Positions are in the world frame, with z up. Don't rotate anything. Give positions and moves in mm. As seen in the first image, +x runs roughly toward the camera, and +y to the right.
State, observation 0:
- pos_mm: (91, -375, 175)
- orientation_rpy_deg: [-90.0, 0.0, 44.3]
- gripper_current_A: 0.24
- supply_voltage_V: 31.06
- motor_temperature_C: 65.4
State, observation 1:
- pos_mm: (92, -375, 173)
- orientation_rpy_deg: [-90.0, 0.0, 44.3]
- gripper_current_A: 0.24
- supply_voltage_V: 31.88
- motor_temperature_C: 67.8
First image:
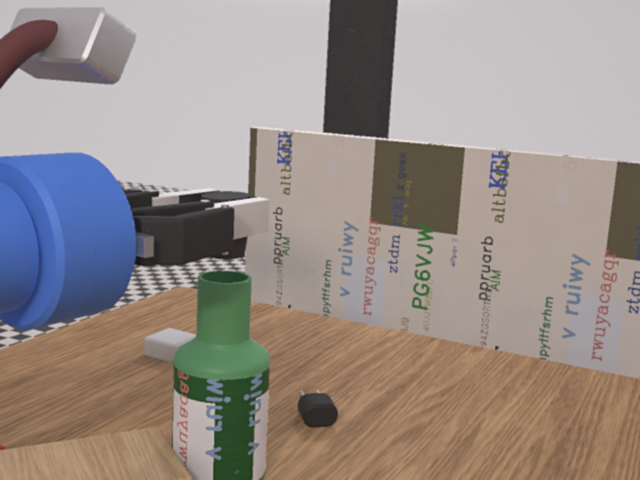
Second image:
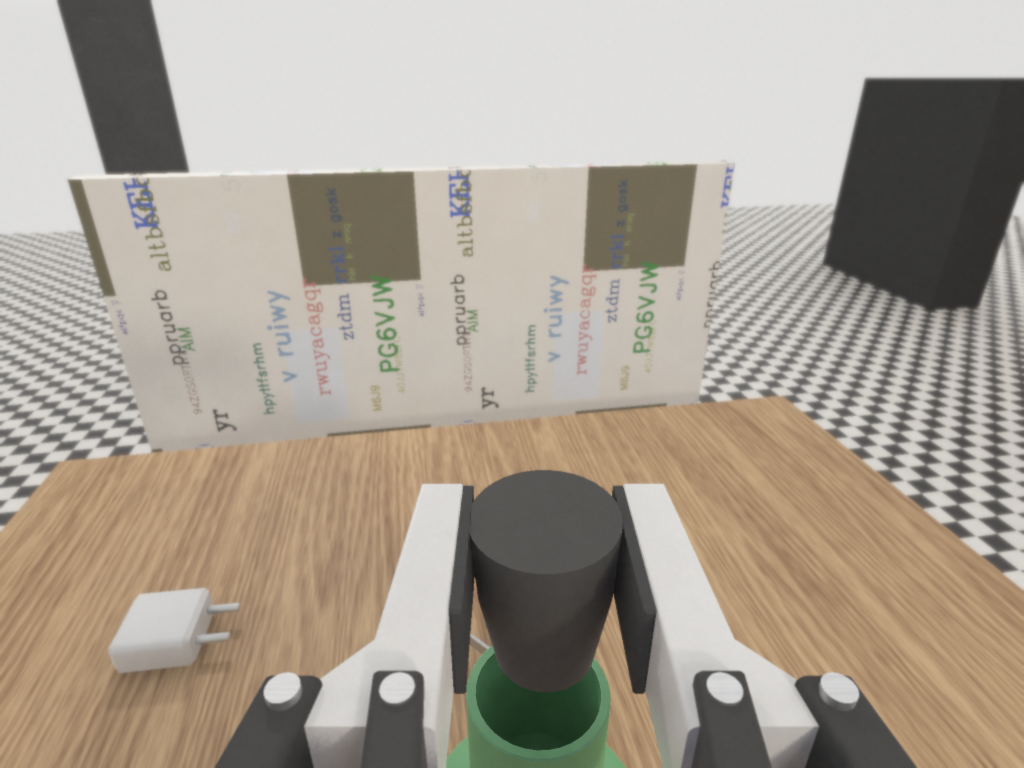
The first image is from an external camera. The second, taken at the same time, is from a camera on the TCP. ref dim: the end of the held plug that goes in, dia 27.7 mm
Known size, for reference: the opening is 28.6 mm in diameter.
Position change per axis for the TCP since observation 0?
(1, 0, -2)

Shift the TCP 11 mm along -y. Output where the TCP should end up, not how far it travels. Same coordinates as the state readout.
(92, -386, 173)
